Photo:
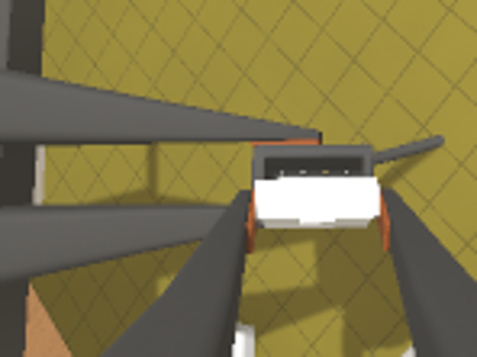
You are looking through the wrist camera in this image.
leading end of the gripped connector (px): [316, 211]
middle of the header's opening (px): [314, 172]
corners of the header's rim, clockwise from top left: [263, 156], [365, 155], [365, 189], [262, 190]
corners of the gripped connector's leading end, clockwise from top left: [265, 196], [366, 194], [367, 226], [265, 228]
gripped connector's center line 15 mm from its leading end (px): [317, 203]
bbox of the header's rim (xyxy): [262, 155, 365, 190]
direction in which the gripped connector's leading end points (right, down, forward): [-0.07, 0.34, 0.94]

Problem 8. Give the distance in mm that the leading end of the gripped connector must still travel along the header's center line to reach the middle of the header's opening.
Can't tell exactly when looking along the axis: about 0 to 15 mm. A look from the side would settle it.
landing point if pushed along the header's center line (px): [316, 211]

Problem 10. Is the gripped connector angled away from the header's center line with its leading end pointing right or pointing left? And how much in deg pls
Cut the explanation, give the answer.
right, 1°

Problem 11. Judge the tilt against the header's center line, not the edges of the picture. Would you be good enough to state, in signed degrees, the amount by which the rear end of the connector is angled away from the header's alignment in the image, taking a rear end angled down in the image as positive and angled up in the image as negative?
-11°

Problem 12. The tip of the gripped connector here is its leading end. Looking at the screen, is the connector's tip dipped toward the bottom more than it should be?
Yes

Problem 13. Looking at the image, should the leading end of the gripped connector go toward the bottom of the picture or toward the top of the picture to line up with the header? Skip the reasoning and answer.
up

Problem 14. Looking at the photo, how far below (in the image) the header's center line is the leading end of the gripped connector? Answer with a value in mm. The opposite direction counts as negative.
+10
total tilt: 11°
